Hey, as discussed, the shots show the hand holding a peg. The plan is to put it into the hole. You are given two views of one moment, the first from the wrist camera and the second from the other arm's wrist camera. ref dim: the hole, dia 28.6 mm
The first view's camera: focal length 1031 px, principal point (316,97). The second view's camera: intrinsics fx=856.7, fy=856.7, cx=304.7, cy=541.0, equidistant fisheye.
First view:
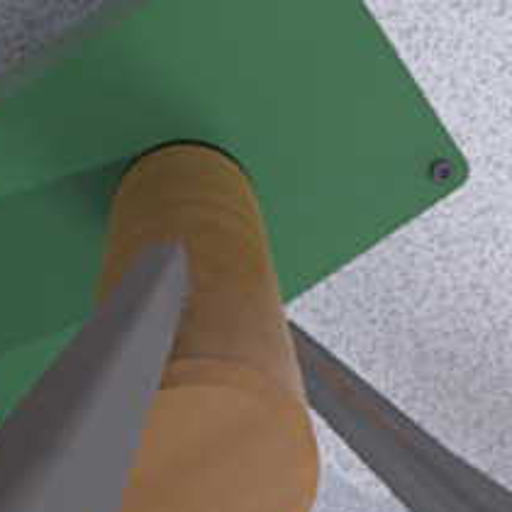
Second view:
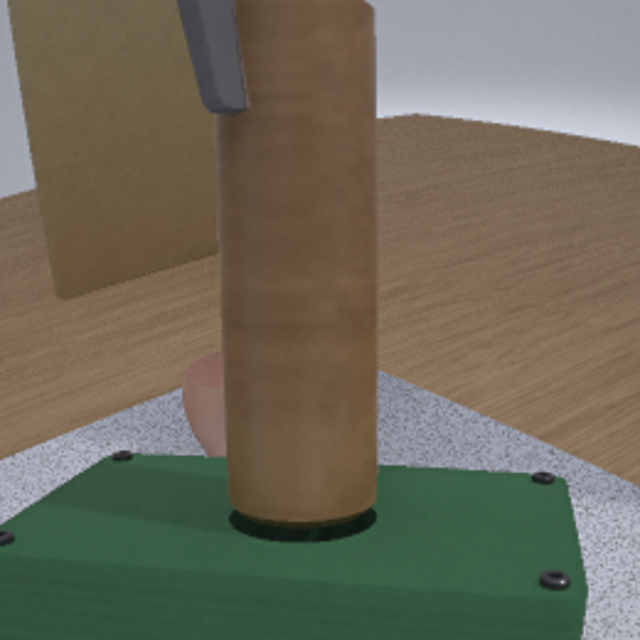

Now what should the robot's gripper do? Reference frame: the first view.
It's lined up and straight, so push it straight in.
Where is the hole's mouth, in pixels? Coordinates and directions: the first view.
(185,208)
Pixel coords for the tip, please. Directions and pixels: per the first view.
(185,211)
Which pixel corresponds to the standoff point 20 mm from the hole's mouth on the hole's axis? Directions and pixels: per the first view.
(186,243)
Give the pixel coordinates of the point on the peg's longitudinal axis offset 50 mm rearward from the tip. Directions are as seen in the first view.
(188,317)
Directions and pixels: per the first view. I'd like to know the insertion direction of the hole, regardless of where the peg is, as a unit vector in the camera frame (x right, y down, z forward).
[-0.13, -0.21, 0.97]
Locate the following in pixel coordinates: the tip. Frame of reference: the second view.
(302,505)
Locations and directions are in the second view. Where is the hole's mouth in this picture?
(303,515)
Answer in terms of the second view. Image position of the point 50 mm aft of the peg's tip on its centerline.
(298,241)
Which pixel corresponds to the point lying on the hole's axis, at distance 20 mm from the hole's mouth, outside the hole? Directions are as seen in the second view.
(301,414)
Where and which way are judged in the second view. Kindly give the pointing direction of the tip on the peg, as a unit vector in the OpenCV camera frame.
[0.02, 0.93, 0.37]
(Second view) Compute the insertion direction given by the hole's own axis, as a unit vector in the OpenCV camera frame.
[0.02, 0.93, 0.37]
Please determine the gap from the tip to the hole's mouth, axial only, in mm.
2.1 mm
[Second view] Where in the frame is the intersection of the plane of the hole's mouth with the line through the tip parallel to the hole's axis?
(303,515)
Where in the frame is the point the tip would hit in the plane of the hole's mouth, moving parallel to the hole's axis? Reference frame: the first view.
(185,208)
